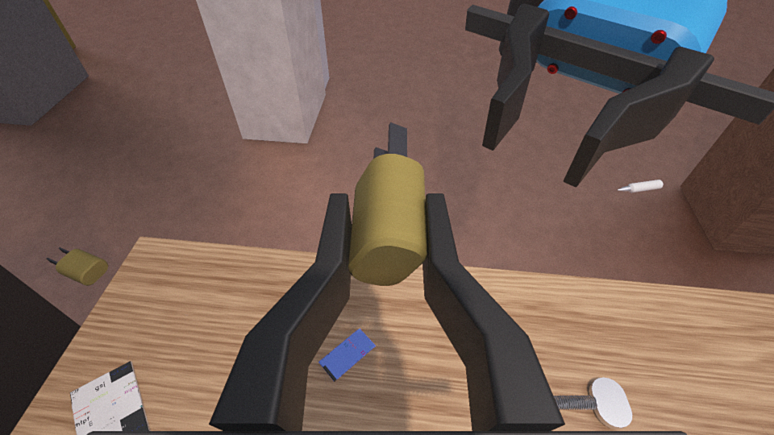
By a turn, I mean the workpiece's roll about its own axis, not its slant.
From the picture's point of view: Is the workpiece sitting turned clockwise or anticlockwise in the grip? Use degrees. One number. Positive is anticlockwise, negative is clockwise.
-25
